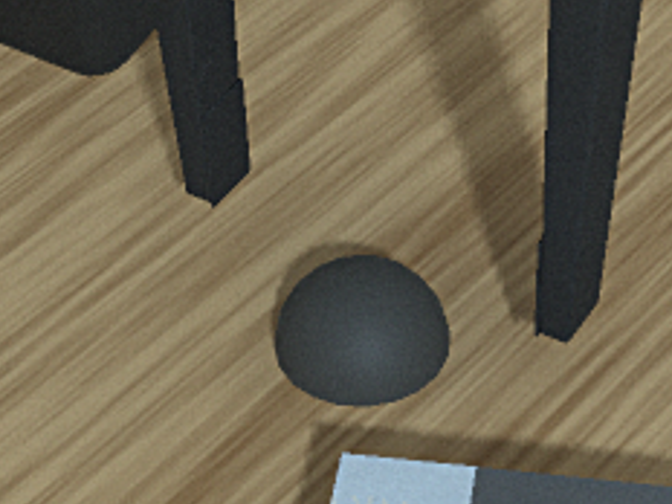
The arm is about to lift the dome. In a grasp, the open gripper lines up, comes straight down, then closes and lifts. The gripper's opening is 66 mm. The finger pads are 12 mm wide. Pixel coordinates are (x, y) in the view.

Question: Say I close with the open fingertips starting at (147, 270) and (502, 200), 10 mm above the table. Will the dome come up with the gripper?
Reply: No
